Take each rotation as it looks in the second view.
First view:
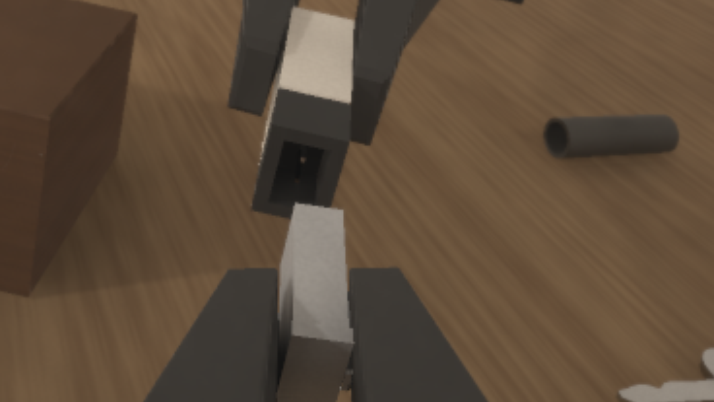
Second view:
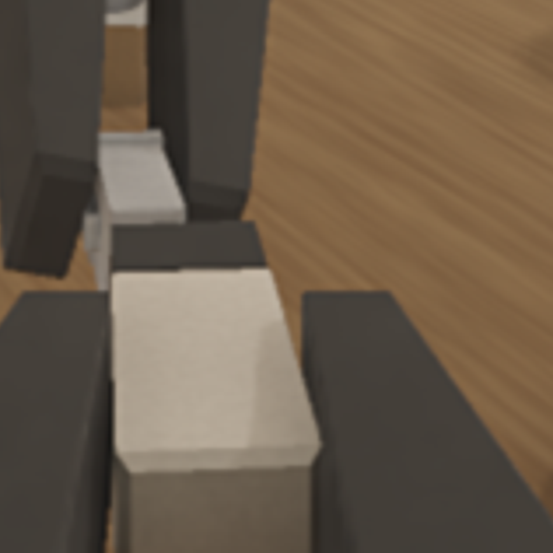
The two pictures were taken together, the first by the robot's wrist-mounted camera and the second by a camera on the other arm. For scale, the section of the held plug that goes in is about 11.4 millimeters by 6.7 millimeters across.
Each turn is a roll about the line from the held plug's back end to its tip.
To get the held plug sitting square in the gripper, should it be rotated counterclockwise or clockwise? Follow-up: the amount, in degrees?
Clockwise, 11°

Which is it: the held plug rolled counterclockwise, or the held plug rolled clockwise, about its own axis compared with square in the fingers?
Counterclockwise

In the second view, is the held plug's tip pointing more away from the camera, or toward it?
Toward
